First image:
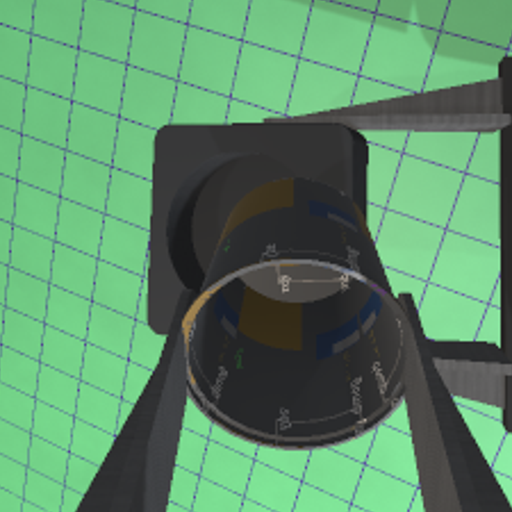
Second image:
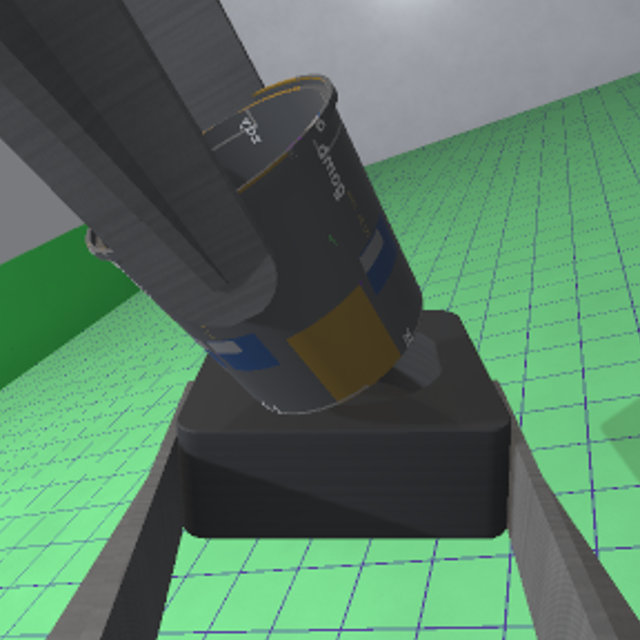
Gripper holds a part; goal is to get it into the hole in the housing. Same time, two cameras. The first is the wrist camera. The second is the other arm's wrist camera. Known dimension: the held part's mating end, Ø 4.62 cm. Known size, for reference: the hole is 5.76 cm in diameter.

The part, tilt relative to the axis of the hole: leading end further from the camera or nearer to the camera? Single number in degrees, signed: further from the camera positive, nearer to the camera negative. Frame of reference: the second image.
17

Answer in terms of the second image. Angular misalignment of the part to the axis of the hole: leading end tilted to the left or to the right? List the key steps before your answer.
Leading end at [333, 334]
20 mm back along its center line: [290, 272]
If it were straight, that would be at [332, 252]
The difference has a component of 41.7 px to the left
At about 4.41 px/mm, that's 41.7 / 4.41 = 9.5 mm
Its rear end leans asin(9.5 / 20) = 28° that way, so its leading end points to the right
Answer: Right

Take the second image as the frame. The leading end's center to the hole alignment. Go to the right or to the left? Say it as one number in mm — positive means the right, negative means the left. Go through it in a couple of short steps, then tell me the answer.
Leading end at [333, 334], hole at [340, 354]
Gap along the axis ≈ 17.0 mm
Pushed straight in, it lands at [334, 400]
Its miss has a component of 6.4 px to the left
Scale that way ≈ 3.83 px/mm
Offset = 6.4 / 3.83 = 1.7 mm
Answer: 1.7

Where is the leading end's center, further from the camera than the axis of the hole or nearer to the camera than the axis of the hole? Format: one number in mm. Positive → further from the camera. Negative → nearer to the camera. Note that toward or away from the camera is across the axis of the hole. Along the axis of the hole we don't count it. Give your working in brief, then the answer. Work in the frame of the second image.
The second image: leading end at [333, 334], hole at [340, 354]
The first image: leading end at [296, 243], hole at [239, 232]
Let g be the gap along the axis, d the offset away from the second image's camera, and s the offset to the right in the second image
s ≈ -1.7 mm
In the second image it looks 4.9 mm out along the axis: 0.91 g + 0.41 d = 4.9
In the first image it looks -17.4 mm out along the axis: 0.37 g + 0.92 d - 0.14 s = -17.4
Solving: g = 17.1 mm, d = -26.1 mm
Answer: -26.1
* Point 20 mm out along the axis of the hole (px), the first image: [216, 235]
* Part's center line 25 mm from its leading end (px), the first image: [296, 291]
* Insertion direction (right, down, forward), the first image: [0.32, 0.10, 0.94]
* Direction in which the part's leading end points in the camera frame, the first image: [0.03, -0.38, 0.92]
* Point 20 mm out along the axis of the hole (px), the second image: [339, 287]
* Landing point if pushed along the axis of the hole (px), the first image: [310, 239]

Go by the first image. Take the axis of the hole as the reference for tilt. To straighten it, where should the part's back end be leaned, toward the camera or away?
It should be leaned away from the camera.
